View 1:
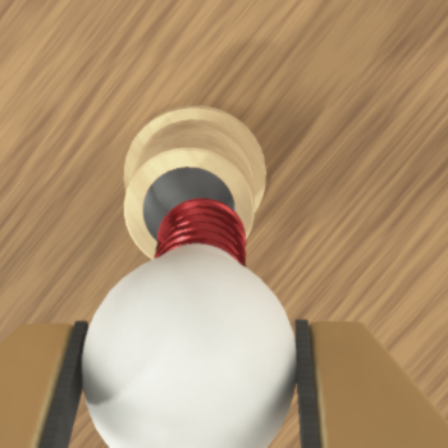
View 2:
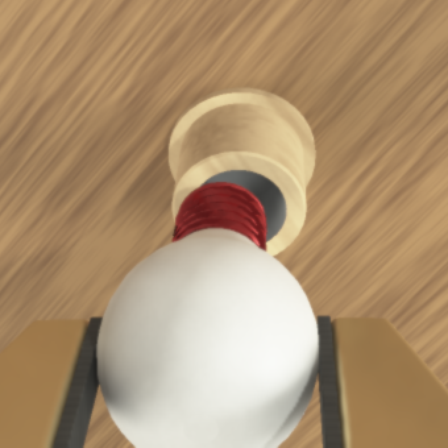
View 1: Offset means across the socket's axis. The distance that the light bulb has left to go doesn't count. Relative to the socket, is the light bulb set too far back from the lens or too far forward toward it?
Too far back from the lens, 1.5 mm.
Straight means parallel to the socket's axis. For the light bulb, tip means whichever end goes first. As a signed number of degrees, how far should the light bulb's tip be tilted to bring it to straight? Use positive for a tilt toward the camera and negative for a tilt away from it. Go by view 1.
-6°
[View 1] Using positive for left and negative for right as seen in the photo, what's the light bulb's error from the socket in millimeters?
-2.7 mm
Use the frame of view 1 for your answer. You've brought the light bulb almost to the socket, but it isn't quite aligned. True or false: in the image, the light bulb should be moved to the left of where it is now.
True
